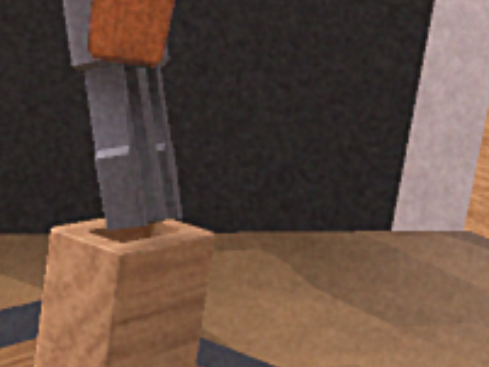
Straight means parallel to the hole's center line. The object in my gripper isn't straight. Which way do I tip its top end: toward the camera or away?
Toward the camera.
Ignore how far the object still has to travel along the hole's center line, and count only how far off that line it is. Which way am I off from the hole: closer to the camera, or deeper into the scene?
Closer to the camera.
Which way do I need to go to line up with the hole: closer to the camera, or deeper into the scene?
Deeper into the scene.
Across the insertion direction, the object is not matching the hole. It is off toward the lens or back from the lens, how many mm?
Toward the lens, 6 mm.
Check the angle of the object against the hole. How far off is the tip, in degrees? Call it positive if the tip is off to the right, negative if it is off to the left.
+16°
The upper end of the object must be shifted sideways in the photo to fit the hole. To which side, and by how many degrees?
Right, 16°
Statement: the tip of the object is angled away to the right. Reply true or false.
true
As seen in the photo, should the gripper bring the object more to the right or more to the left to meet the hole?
It should bring it more to the left.
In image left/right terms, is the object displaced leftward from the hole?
No
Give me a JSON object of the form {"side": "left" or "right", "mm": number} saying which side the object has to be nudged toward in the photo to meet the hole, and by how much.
{"side": "left", "mm": 2}
